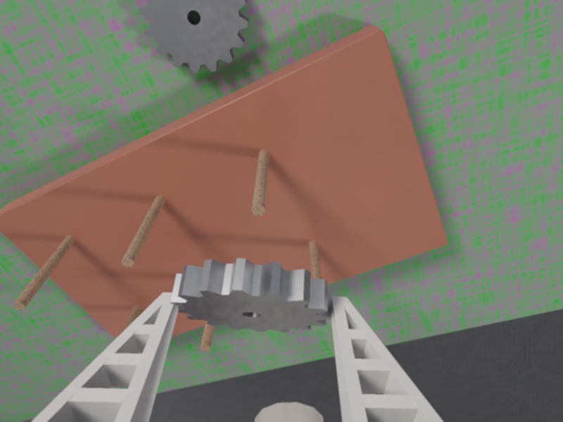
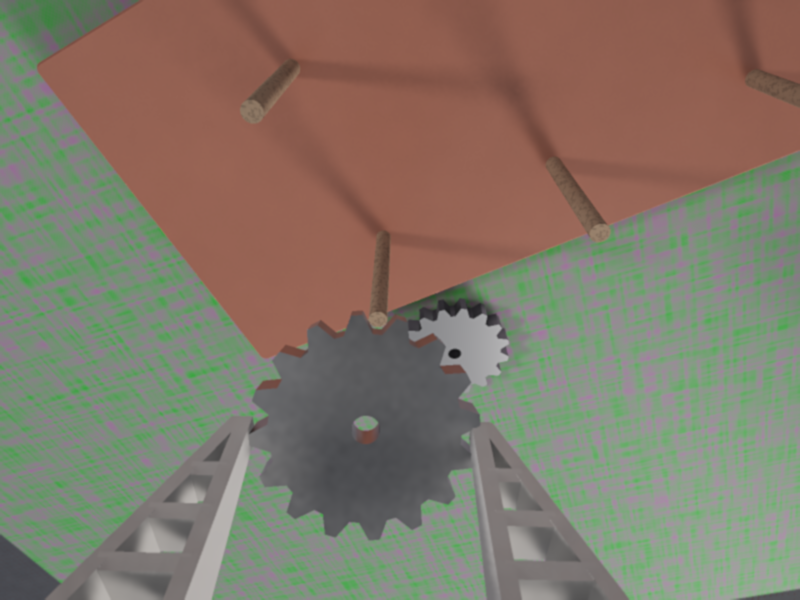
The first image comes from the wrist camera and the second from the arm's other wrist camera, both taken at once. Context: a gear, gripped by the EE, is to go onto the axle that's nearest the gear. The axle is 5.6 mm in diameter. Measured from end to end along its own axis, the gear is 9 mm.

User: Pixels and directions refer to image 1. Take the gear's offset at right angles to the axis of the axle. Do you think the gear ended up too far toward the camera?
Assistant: No

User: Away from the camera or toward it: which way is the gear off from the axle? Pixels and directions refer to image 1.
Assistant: away

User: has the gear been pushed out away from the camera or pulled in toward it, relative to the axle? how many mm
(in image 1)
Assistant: pushed out away from the camera, 2.2 mm

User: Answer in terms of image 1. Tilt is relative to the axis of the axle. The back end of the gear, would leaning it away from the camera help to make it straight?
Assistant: No

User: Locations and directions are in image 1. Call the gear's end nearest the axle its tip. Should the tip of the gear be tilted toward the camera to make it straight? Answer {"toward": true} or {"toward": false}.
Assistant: {"toward": false}

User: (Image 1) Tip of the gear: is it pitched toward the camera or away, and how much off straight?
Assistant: Toward, 28°

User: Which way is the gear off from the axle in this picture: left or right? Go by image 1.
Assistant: right

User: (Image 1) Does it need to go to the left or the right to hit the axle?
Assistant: left

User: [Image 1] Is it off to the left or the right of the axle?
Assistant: right
